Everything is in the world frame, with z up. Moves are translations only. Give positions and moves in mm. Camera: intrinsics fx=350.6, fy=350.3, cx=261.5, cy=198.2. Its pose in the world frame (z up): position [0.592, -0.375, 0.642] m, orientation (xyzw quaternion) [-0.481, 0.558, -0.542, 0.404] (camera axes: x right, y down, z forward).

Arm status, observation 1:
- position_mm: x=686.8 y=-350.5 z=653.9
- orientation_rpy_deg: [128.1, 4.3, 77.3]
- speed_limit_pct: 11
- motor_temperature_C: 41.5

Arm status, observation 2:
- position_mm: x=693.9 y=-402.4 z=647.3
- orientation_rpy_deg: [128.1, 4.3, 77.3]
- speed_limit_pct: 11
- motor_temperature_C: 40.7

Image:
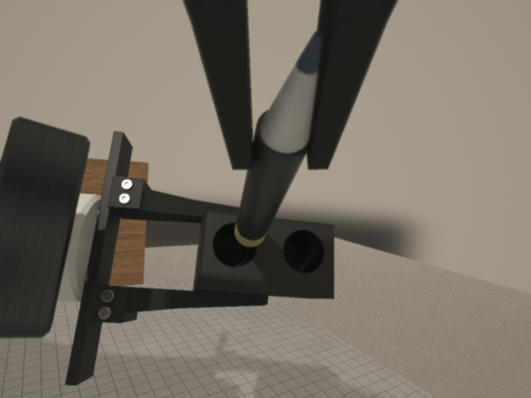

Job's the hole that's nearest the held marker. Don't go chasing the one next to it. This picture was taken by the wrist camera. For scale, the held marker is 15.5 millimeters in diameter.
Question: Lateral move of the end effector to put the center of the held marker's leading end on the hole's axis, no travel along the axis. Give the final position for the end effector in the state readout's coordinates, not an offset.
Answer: x=691.9 y=-395.6 z=642.0
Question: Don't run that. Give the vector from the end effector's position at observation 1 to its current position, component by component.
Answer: x=7.1 y=-51.9 z=-6.6
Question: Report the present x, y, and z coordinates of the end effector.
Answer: x=693.9 y=-402.4 z=647.3
